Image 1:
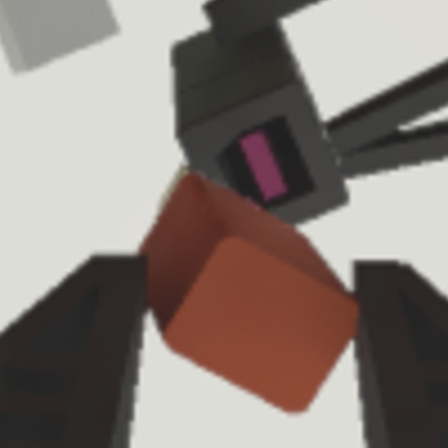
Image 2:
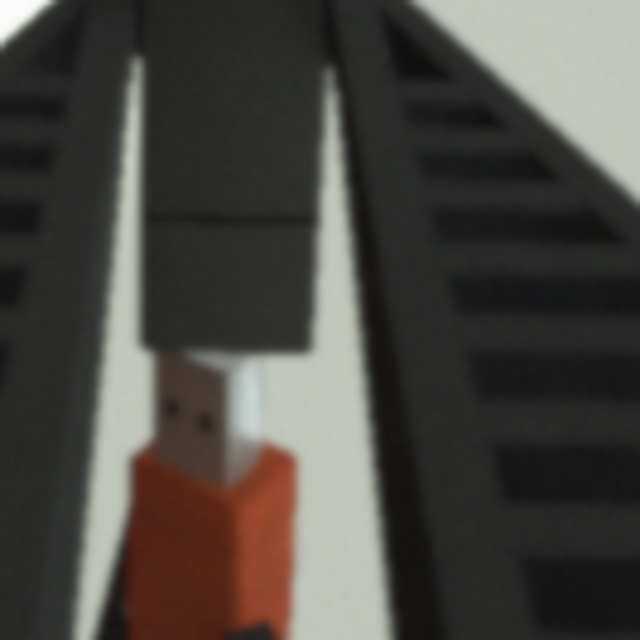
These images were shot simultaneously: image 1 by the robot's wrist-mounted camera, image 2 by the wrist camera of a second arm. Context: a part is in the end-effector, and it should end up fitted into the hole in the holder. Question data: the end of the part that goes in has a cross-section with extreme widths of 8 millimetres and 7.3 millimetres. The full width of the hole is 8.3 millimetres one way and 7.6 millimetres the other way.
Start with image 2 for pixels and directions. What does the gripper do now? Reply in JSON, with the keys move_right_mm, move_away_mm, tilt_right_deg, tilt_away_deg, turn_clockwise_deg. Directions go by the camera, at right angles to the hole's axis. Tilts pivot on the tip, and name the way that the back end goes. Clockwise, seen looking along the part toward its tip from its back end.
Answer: {"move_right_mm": 0.9, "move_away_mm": -6.7, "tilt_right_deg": 0, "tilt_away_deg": 8, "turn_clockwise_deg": 35}
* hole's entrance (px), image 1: x=263, y=168
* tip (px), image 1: x=198, y=216
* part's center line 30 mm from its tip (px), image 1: x=258, y=317
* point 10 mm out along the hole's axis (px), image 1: x=270, y=198
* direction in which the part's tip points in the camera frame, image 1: [-0.14, -0.27, 0.95]
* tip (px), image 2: x=214, y=339
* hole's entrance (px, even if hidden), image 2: x=226, y=304
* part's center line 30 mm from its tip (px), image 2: x=210, y=617
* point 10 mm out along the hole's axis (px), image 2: x=224, y=398
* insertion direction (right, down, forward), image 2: [0.02, -0.86, -0.51]
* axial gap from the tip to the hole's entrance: 9 mm
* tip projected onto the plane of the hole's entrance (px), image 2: x=216, y=252
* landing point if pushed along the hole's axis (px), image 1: x=196, y=187
